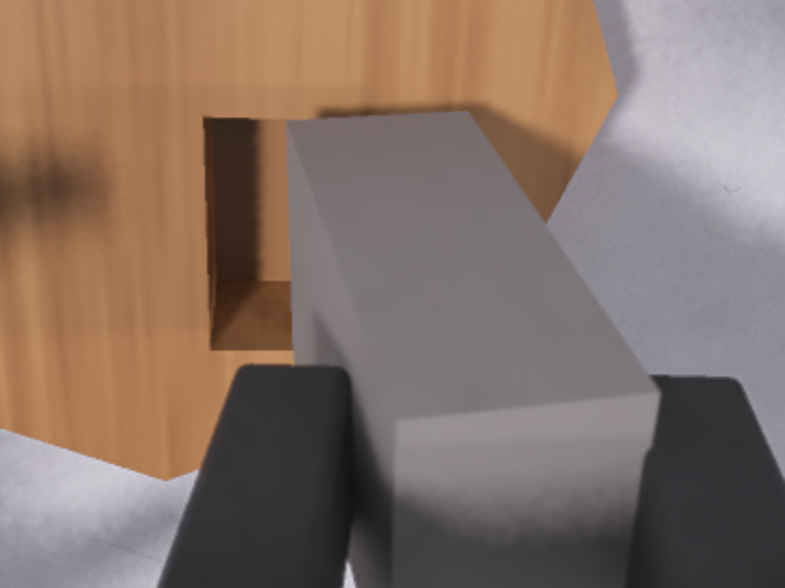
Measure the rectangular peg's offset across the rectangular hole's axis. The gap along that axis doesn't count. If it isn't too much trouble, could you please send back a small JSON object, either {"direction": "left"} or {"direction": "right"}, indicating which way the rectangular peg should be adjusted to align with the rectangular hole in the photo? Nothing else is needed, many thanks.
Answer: {"direction": "left"}
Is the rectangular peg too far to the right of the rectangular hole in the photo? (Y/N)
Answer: Y
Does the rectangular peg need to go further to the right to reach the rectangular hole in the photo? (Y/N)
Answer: N
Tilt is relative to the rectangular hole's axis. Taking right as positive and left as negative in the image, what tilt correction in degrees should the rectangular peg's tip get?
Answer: 7°
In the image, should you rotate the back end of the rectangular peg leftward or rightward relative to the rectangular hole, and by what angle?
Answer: Leftward, 7°
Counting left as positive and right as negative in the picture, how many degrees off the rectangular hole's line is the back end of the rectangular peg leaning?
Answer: -7°
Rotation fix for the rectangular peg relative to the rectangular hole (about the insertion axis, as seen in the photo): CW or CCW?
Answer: CW
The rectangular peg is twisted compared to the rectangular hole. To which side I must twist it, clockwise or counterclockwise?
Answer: Clockwise
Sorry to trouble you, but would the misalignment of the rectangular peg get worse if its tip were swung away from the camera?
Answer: No
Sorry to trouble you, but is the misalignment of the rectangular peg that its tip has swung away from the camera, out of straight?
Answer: No
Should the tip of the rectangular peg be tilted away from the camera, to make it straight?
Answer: Yes
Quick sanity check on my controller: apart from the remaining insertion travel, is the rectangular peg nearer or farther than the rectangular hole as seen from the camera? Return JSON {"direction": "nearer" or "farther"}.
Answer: {"direction": "nearer"}
